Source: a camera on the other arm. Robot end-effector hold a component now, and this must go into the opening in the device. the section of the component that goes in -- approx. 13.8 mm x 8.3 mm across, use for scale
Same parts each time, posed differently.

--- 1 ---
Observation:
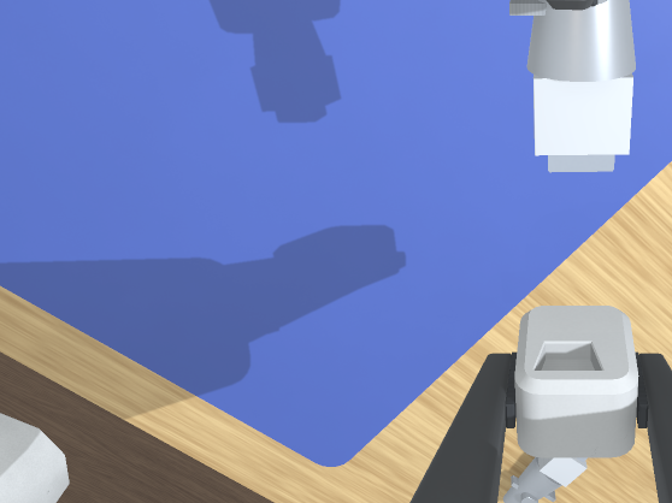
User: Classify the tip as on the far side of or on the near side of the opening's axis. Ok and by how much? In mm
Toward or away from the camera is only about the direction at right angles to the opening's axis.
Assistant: 2.3 mm to the far side
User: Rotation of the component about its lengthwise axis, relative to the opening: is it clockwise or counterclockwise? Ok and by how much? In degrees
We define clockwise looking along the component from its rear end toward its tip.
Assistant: 2° counterclockwise
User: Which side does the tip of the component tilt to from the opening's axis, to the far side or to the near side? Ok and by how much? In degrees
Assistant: 4° to the far side
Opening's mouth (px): (568, 355)

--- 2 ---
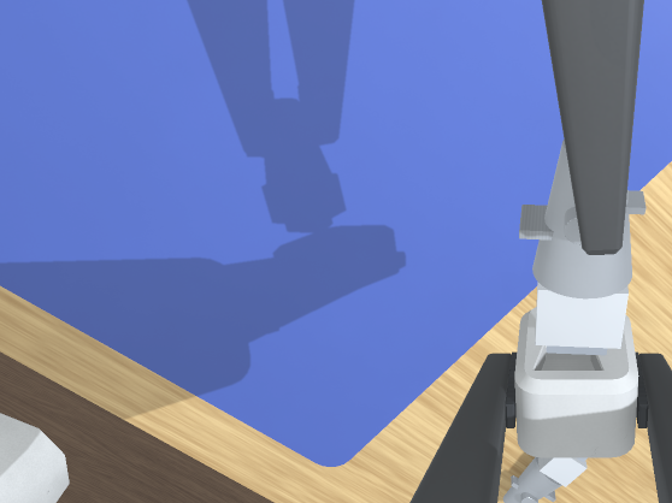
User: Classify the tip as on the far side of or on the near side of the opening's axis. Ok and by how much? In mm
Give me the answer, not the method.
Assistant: 2.7 mm to the near side
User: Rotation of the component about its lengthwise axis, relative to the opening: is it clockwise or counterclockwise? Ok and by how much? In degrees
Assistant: 0°
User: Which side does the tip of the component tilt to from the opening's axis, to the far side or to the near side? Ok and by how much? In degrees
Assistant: 8° to the far side
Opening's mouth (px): (568, 355)

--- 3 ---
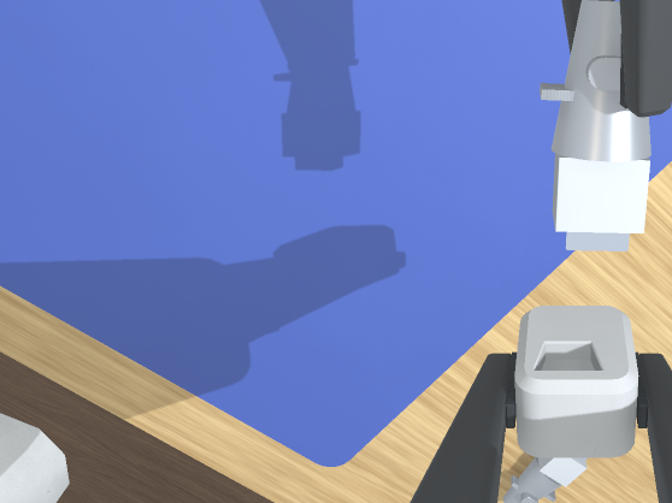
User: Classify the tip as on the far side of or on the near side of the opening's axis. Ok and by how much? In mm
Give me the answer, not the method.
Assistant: 1.8 mm to the far side
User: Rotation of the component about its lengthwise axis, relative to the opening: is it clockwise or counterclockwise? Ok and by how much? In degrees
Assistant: 4° counterclockwise
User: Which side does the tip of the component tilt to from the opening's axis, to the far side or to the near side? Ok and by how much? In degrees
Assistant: 8° to the near side
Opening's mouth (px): (568, 355)

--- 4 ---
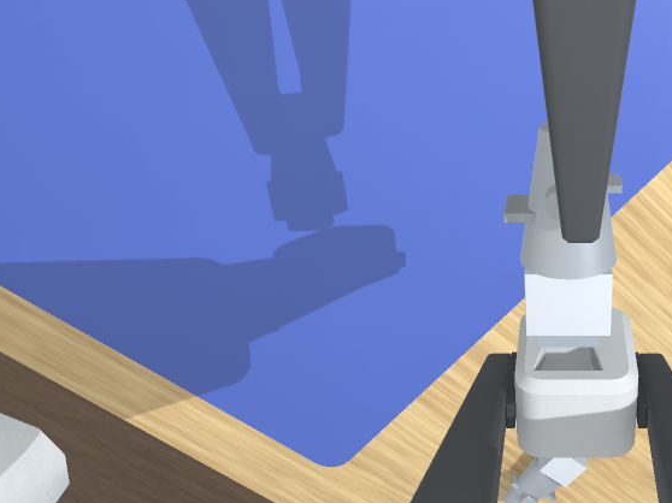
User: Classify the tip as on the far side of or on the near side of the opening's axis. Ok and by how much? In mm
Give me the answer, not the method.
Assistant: 0.0 mm
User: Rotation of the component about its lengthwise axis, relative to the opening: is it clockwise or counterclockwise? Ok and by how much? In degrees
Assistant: 0°
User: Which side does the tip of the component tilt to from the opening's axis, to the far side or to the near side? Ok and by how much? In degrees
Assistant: 0°
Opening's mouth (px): (568, 355)

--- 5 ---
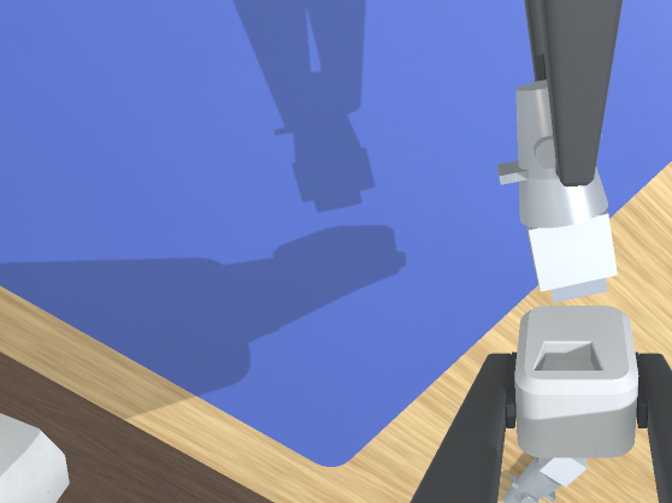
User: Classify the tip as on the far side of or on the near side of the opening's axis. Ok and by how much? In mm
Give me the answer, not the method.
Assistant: 12.2 mm to the far side
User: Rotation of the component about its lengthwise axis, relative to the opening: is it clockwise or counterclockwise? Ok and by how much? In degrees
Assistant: 9° counterclockwise
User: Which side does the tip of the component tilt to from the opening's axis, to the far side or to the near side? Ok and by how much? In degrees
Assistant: 4° to the near side
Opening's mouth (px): (568, 355)

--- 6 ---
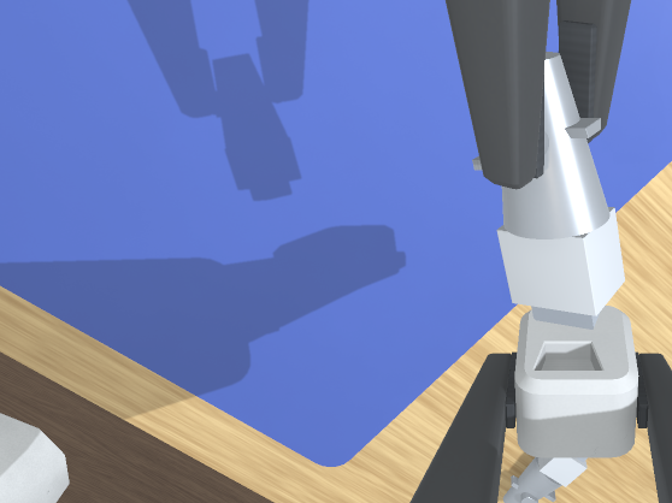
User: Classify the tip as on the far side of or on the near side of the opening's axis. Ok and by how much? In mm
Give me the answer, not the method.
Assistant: 16.2 mm to the near side
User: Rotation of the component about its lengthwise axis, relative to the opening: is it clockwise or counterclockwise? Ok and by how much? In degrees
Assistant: 28° clockwise
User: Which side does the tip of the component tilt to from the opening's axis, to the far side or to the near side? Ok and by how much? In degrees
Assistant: 4° to the near side
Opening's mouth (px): (568, 355)

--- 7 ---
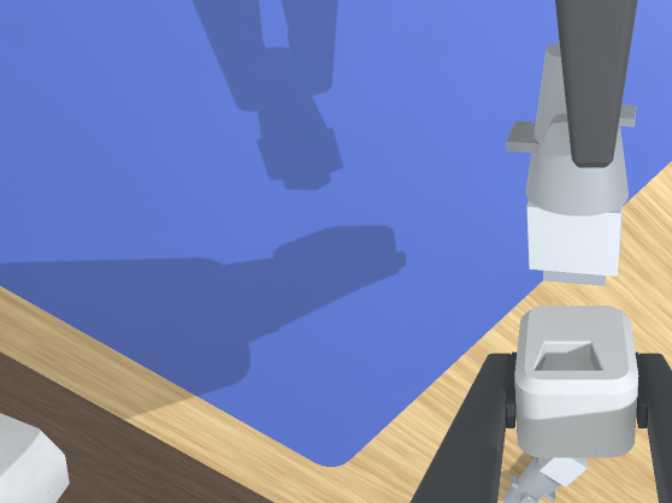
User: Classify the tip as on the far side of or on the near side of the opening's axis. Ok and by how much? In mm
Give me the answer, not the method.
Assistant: 0.1 mm to the far side
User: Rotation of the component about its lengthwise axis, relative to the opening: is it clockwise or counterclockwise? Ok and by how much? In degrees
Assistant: 7° clockwise
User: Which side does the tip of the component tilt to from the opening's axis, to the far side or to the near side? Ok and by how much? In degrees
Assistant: 7° to the far side
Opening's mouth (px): (568, 355)

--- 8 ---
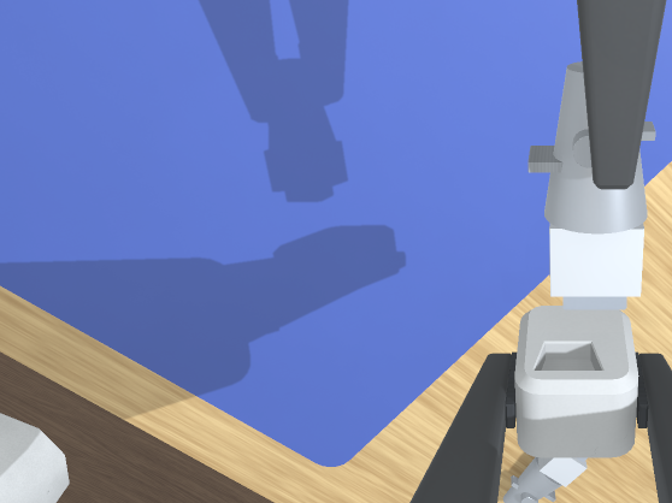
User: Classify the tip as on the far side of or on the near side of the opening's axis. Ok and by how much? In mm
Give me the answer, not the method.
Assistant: 4.4 mm to the near side
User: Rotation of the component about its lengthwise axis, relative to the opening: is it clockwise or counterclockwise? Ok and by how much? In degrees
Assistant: 0°
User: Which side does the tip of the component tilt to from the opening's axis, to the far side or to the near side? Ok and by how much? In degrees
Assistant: 0°
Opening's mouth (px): (568, 355)
